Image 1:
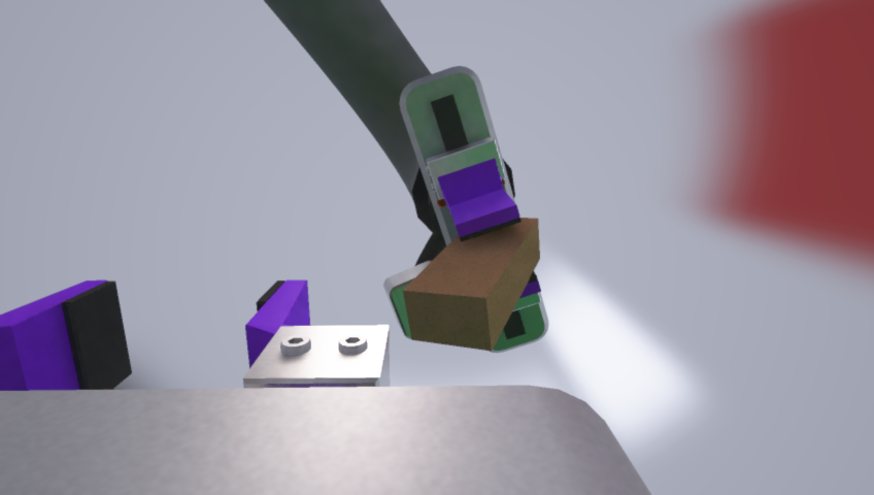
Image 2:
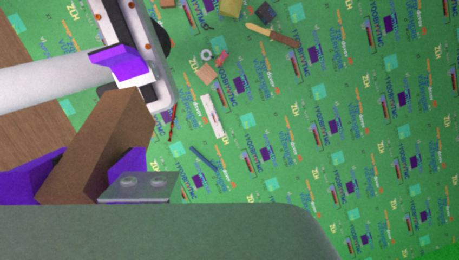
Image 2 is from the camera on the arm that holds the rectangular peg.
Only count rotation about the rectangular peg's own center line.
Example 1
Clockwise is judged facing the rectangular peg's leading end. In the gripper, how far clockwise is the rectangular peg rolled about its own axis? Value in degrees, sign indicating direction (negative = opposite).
+12
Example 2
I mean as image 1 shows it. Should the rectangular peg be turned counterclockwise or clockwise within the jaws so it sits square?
counterclockwise
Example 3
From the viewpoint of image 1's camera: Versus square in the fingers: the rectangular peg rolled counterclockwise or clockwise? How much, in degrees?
clockwise, 12 degrees
